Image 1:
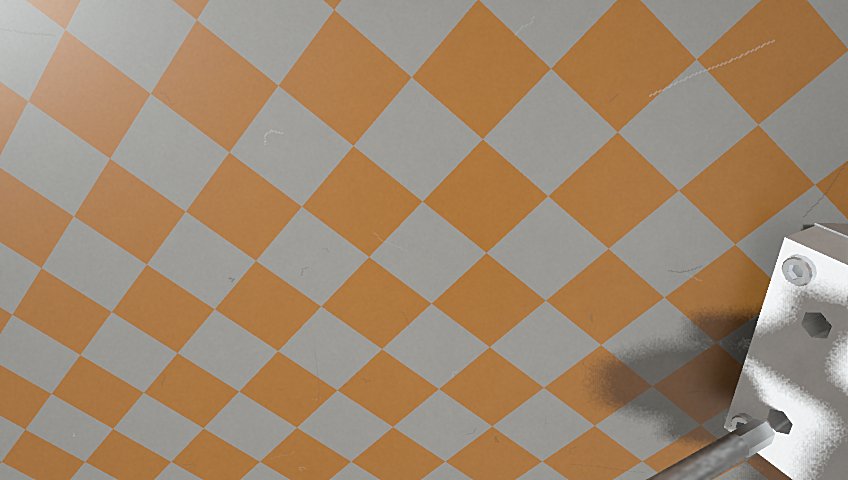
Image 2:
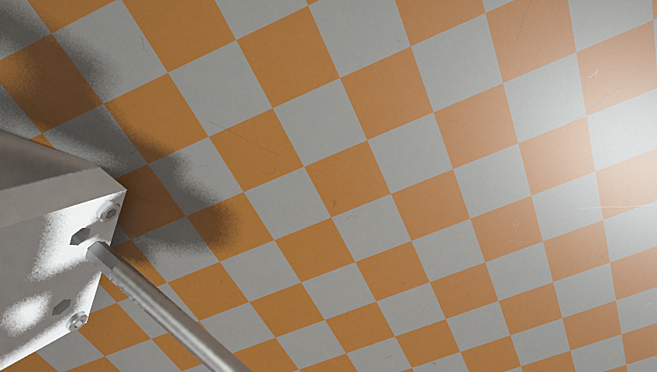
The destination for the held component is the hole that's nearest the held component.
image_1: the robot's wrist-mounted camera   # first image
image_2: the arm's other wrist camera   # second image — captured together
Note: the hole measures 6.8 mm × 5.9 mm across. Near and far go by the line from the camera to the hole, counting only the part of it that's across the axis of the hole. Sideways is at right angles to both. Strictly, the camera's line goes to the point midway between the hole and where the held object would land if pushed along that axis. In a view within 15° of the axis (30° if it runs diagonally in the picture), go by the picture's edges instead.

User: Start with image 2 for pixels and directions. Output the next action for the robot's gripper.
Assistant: It's lined up and straight, so push it straight in.
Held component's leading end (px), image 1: (764, 430)
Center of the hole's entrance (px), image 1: (779, 421)
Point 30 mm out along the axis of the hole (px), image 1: (694, 470)
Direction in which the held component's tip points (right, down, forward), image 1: [0.88, -0.24, 0.42]
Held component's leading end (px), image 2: (94, 248)
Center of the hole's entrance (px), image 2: (80, 236)
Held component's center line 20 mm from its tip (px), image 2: (144, 293)
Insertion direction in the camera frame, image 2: [-0.79, -0.56, 0.25]
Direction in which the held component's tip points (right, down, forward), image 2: [-0.79, -0.56, 0.25]
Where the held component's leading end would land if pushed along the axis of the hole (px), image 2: (80, 236)
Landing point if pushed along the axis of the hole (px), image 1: (779, 421)
